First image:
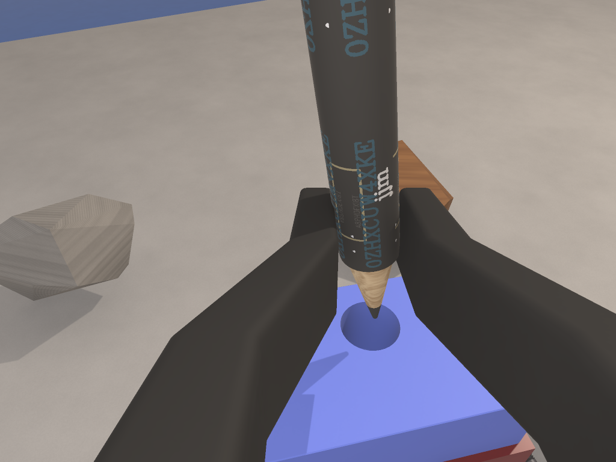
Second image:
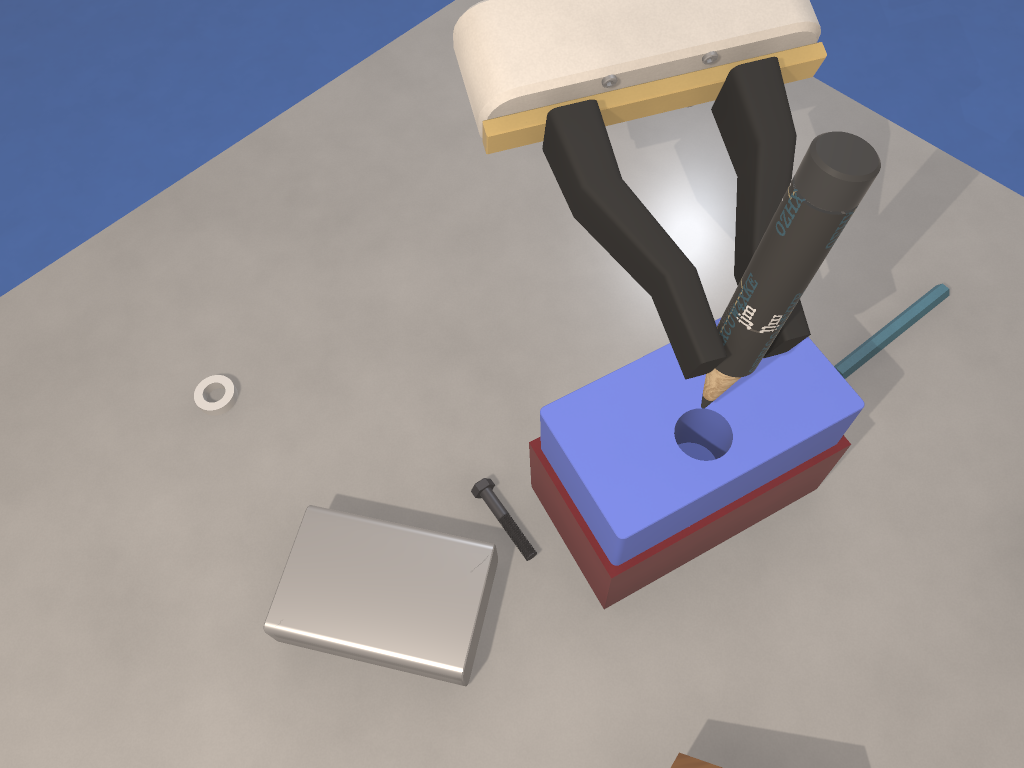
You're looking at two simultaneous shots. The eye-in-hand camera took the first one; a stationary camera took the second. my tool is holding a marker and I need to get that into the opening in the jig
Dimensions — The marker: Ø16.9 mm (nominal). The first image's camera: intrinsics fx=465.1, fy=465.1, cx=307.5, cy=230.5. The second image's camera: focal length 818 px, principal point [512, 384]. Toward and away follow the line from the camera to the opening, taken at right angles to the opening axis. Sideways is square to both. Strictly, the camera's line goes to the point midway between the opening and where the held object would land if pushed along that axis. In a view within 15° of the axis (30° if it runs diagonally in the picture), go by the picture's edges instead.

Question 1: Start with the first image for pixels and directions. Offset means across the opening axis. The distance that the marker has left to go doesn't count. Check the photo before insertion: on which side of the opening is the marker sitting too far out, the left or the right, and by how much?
The right, 1 mm
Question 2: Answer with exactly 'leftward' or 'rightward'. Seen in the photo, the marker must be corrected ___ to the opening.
leftward
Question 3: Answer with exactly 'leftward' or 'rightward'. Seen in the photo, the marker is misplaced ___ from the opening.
rightward
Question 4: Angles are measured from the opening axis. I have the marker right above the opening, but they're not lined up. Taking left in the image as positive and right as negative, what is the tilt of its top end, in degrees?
8°
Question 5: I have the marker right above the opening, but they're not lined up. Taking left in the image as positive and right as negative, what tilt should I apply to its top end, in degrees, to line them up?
-8°
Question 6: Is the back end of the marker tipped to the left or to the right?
left
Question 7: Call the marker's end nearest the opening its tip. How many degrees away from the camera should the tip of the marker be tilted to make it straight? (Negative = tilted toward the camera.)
-3°
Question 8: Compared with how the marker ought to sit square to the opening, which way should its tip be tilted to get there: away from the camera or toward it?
Toward it
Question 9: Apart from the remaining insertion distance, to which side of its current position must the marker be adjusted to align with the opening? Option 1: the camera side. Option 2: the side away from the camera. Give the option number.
2
